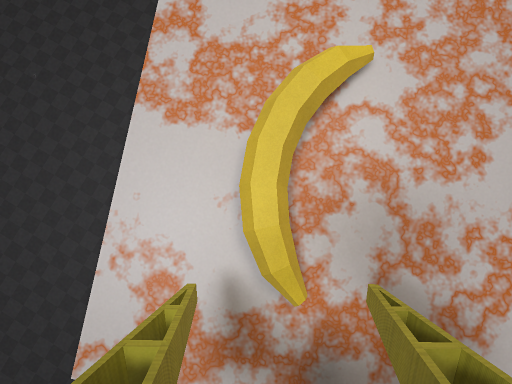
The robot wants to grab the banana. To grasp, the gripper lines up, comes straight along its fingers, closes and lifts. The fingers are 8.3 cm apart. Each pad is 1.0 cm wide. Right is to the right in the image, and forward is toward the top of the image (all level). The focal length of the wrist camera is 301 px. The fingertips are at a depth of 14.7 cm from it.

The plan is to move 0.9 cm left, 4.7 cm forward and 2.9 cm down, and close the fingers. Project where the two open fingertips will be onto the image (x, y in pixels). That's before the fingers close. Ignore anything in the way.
(194, 202) and (332, 202)

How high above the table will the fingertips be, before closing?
1.1 cm

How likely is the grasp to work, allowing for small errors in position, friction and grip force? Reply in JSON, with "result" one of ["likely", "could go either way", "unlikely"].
{"result": "likely"}
